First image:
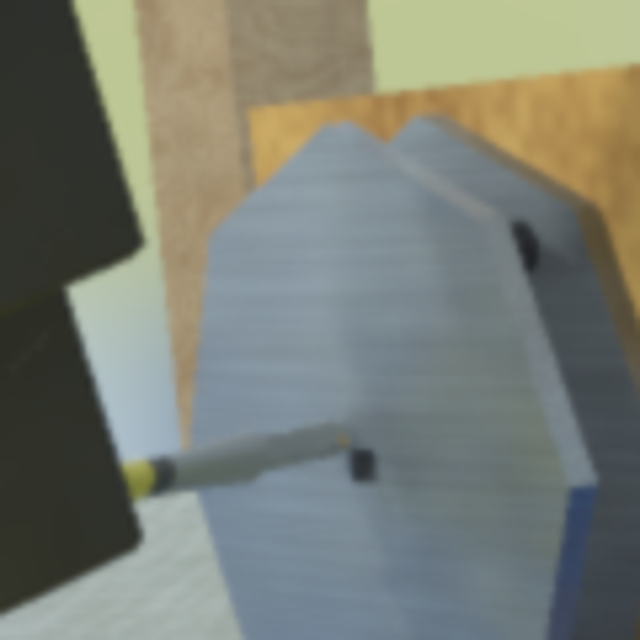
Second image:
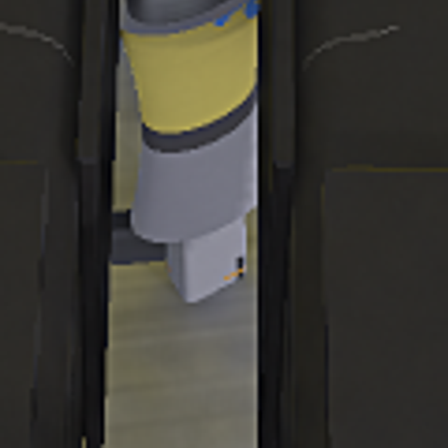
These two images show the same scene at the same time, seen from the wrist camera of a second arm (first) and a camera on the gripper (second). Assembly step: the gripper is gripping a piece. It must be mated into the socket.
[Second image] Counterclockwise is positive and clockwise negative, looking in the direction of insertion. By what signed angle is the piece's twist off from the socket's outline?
+21.1°

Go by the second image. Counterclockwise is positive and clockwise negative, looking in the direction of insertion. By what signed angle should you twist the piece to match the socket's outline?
-21.1°

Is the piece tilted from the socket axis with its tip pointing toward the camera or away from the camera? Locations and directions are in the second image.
toward

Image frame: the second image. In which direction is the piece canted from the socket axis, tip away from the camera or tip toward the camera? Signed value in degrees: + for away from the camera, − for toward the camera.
-2.5

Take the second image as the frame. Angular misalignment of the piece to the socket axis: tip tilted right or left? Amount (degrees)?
right, 1.0°

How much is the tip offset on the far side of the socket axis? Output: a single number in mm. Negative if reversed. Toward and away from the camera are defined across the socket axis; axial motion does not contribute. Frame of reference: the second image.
-2.3

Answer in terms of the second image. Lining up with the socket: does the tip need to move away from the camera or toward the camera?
away

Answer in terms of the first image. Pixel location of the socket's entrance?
[363, 466]

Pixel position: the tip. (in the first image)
[339, 437]

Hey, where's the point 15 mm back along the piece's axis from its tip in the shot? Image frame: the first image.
[199, 467]

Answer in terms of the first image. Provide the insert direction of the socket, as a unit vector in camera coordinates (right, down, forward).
[0.83, -0.14, 0.53]

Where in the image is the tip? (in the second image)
[206, 271]

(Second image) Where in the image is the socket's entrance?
[144, 235]

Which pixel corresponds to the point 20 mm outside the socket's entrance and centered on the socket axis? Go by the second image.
[137, 84]

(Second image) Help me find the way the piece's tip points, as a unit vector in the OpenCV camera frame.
[0.00, 0.44, 0.90]

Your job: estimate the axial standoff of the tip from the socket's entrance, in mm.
0.2 mm

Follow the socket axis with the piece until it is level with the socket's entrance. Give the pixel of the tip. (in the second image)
[206, 272]

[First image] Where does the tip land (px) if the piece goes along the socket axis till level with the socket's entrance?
[341, 436]
